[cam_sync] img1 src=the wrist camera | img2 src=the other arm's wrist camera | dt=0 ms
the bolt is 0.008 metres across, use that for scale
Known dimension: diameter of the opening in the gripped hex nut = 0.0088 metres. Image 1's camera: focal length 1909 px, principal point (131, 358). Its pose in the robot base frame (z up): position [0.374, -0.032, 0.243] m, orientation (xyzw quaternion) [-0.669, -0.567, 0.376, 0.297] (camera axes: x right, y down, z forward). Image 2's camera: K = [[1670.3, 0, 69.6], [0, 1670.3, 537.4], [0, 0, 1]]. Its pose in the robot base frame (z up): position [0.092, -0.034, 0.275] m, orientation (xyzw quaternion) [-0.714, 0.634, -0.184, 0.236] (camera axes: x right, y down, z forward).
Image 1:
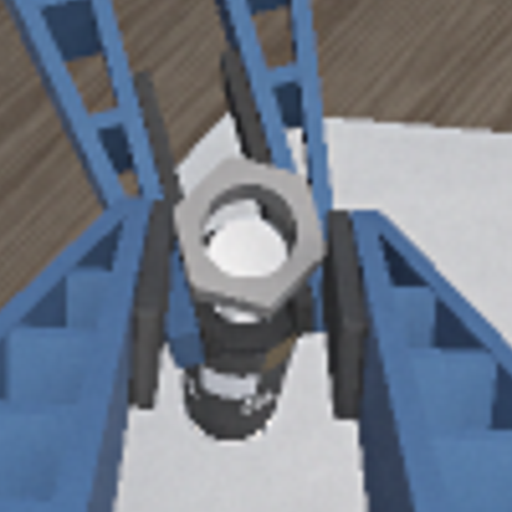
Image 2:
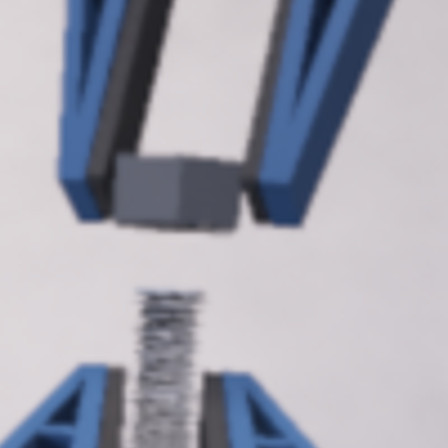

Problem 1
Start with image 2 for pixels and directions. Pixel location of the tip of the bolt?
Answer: (170, 288)

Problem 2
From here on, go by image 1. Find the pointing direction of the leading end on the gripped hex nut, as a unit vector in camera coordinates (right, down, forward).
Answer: [0.04, 0.14, 0.99]

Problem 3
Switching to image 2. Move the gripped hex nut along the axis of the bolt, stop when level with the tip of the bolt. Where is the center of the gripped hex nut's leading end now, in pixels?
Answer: (171, 289)

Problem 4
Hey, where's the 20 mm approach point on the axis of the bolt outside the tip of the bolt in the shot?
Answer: (182, 90)

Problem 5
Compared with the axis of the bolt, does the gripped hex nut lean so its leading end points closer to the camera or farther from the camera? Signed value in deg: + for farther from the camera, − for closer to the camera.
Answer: 0.0

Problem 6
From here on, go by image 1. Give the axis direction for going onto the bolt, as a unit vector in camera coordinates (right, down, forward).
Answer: [0.04, 0.14, 0.99]

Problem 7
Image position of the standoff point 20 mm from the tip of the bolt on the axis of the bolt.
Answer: (251, 210)

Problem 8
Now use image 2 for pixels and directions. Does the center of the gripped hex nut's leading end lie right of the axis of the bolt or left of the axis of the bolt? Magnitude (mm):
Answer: Right, 0.1 mm

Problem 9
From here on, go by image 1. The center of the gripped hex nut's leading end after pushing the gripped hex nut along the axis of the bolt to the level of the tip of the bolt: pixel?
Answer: (246, 258)

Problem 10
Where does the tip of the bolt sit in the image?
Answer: (246, 254)

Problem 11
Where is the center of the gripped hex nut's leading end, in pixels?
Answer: (247, 245)

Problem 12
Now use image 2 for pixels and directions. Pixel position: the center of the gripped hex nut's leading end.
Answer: (175, 228)

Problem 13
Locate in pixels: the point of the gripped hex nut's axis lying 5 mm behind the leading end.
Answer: (178, 179)

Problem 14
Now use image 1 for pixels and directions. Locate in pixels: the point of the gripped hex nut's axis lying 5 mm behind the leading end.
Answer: (248, 234)

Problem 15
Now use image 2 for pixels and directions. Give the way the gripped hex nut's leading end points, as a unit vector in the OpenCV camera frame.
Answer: [-0.06, 0.99, 0.12]

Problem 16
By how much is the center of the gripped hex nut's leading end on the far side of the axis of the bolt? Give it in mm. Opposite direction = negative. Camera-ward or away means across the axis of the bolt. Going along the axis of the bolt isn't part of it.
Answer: 0.3
